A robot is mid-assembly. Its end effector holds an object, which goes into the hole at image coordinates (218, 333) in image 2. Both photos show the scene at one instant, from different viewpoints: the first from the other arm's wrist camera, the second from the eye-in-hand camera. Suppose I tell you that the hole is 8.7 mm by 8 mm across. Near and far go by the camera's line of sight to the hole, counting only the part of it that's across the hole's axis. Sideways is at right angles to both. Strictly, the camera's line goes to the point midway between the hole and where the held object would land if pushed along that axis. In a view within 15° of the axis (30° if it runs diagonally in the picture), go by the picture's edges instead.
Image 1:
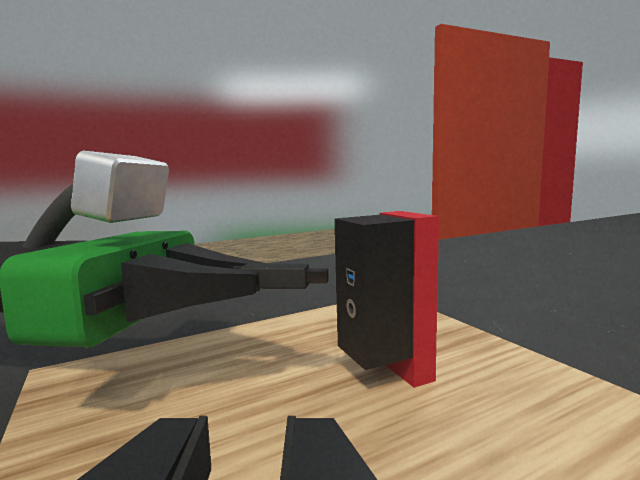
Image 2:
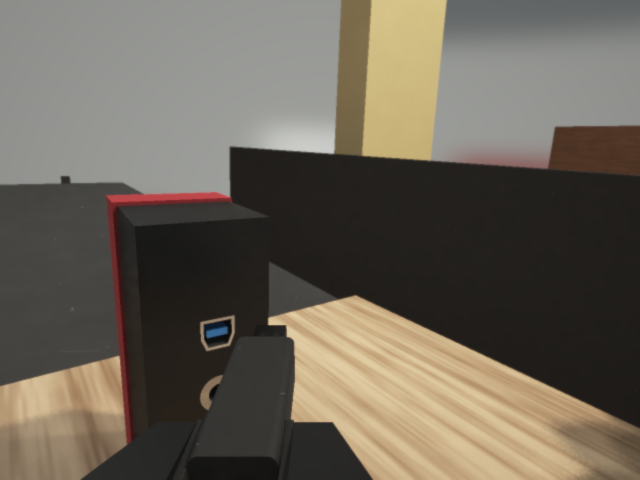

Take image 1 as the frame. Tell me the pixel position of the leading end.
(327, 276)
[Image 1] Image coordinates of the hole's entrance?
(350, 277)
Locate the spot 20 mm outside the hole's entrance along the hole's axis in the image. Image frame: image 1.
(321, 281)
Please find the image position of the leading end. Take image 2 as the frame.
(272, 336)
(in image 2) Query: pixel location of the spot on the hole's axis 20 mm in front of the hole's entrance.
(243, 364)
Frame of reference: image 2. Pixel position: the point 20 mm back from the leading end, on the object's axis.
(261, 379)
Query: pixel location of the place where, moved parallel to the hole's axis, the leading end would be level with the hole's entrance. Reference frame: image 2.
(244, 311)
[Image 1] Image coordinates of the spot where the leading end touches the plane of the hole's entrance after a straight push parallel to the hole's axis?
(357, 271)
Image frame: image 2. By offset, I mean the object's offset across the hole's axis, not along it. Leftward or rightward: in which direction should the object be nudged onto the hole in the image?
Leftward
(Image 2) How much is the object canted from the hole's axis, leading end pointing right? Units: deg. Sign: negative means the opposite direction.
+26
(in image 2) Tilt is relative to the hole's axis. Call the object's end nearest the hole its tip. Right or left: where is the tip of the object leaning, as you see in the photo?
right
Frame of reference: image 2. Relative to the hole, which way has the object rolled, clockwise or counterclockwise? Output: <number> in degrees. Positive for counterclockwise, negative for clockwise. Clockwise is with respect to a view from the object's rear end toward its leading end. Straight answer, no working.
+2
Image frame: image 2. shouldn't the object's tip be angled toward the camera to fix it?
yes
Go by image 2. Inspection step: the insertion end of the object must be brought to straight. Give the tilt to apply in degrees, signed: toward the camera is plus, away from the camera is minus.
21°
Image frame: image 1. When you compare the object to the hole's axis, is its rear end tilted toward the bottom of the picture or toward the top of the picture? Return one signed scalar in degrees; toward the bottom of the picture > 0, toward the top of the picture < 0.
-9
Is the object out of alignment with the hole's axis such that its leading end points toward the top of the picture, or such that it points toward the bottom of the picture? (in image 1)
down
